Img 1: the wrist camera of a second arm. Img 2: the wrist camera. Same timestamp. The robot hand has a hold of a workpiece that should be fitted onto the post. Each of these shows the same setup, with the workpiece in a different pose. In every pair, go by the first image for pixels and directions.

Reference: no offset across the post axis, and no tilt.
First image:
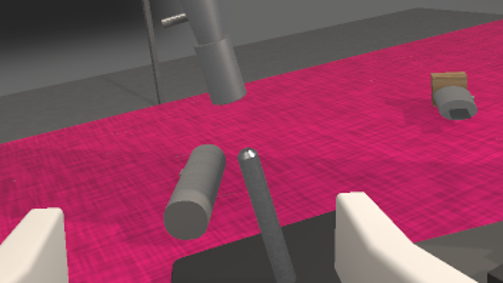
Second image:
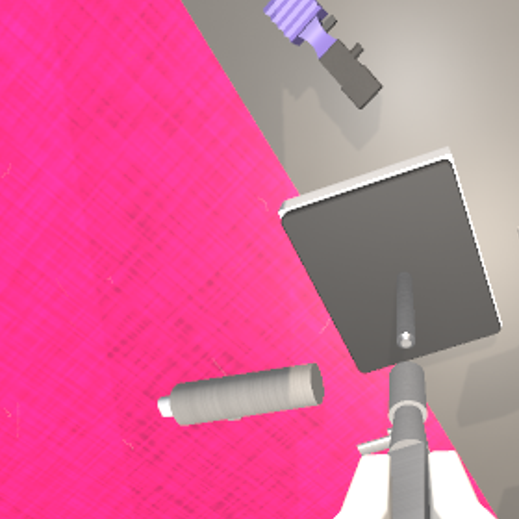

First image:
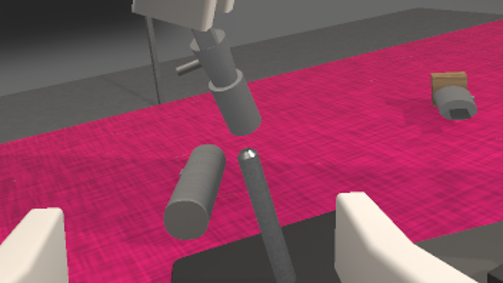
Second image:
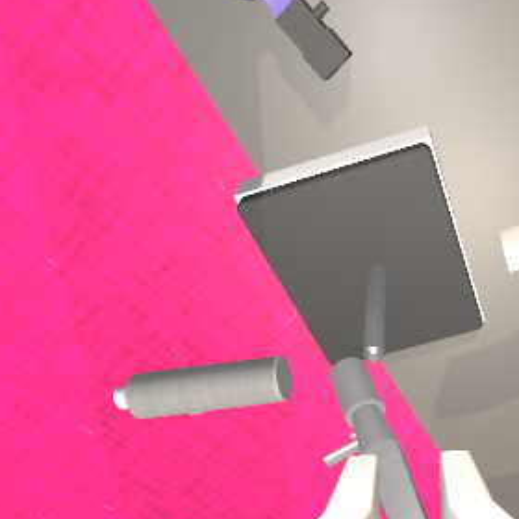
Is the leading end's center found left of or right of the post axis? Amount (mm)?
2.3 mm right
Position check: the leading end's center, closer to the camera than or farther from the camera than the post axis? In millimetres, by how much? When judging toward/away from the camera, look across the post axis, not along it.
6.9 mm farther
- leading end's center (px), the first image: (245, 124)
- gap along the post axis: 5.5 mm

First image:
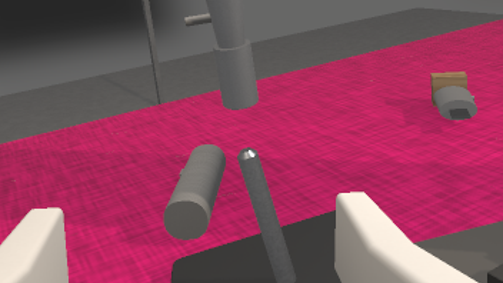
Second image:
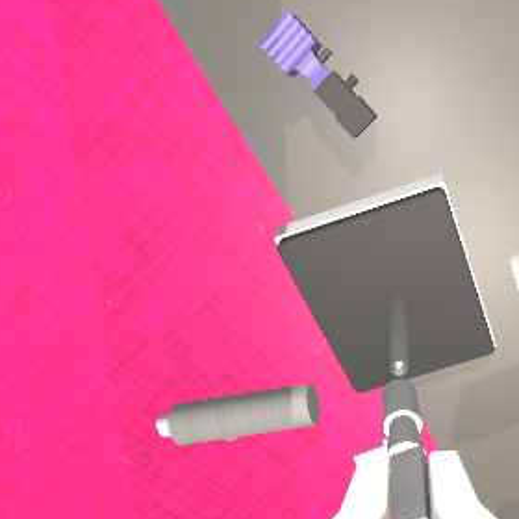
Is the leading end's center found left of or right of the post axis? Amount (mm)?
2.9 mm right
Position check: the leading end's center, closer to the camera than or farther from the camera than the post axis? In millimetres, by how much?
1.1 mm closer
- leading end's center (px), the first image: (240, 102)
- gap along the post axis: 15.5 mm

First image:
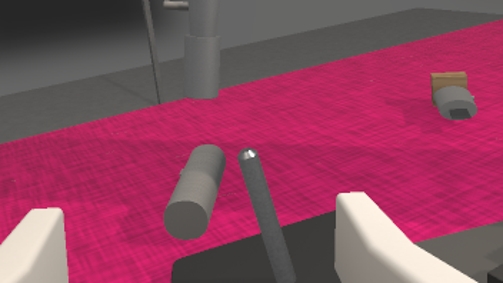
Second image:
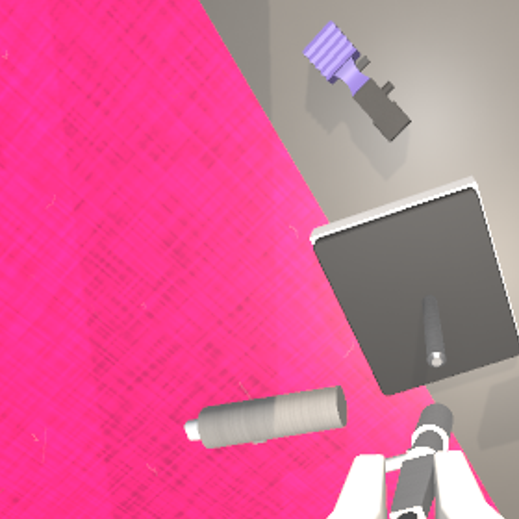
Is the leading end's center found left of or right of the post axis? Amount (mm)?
8.1 mm left
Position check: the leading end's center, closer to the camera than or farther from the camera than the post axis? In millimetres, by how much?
4.8 mm farther
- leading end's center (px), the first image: (200, 95)
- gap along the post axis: 19.7 mm

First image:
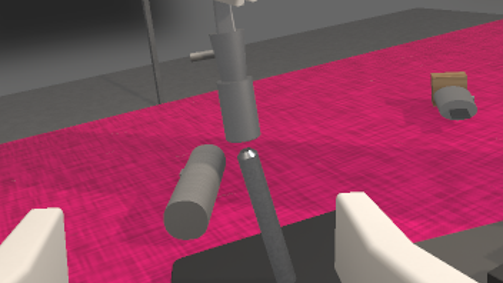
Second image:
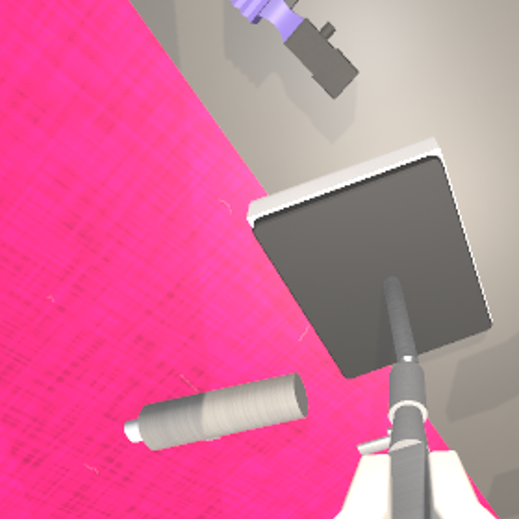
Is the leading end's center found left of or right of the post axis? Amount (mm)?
0.5 mm right
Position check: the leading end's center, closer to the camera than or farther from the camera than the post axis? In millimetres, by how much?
1.1 mm farther
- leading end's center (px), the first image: (243, 137)
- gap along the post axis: 3.8 mm
